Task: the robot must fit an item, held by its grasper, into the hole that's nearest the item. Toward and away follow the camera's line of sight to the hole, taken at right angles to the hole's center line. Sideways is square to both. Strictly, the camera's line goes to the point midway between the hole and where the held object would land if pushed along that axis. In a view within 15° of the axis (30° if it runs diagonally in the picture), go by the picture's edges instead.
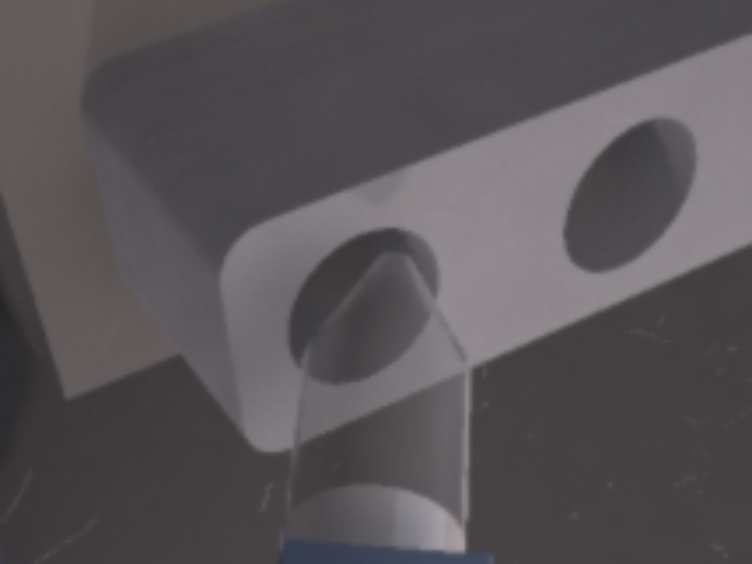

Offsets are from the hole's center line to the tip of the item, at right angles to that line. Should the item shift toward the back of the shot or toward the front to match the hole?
Toward the back
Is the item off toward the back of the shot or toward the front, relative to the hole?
Toward the front
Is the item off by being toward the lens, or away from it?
Toward the lens, 7.9 mm.
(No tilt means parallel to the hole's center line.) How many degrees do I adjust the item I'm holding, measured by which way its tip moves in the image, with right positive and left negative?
-31°
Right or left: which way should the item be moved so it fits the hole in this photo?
left
